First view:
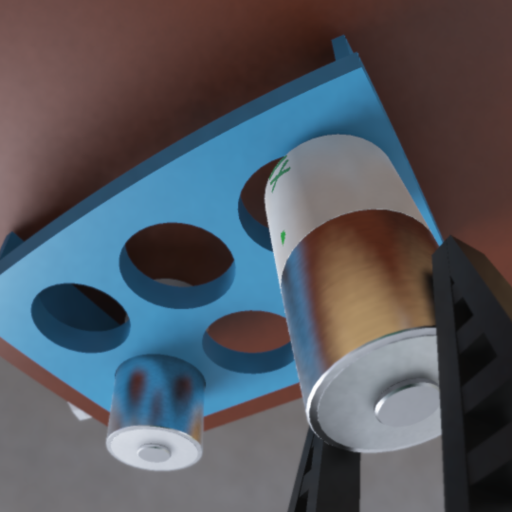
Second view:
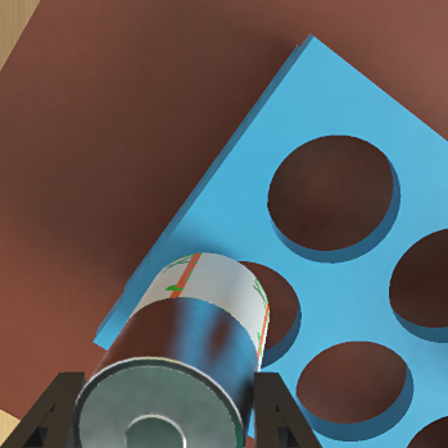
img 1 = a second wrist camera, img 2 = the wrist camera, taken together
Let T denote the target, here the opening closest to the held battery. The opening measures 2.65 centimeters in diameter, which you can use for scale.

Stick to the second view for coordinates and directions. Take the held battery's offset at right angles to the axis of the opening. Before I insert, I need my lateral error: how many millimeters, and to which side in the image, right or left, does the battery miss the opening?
7 mm, left

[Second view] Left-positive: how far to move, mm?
-7 mm

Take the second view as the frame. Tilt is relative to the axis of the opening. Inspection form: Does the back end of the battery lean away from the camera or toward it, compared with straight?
The back end leans 3° toward the camera.

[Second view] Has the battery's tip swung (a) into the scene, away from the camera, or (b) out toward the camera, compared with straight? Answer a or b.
a

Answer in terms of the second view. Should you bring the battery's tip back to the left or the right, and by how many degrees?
The left, 7°

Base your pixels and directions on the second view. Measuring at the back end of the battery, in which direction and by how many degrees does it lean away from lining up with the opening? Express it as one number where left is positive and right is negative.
+7°

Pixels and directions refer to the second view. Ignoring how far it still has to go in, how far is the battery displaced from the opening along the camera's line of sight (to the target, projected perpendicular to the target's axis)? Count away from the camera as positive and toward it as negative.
-2 mm

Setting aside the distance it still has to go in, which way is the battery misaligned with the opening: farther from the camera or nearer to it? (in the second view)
Nearer
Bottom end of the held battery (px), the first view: (331, 193)
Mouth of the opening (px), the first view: (303, 208)
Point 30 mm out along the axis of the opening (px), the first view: (312, 322)
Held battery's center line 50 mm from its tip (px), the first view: (407, 399)
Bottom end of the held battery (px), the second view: (207, 311)
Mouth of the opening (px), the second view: (239, 318)
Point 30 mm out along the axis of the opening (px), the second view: (241, 392)
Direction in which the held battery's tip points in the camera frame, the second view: [0.12, -0.36, 0.92]
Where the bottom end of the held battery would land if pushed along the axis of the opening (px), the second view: (207, 307)
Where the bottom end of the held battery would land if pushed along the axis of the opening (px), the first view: (331, 188)

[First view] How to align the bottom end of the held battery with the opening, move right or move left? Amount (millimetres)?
Left, 6 mm

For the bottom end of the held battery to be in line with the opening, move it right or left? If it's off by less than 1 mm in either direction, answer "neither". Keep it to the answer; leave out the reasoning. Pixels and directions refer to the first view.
Left
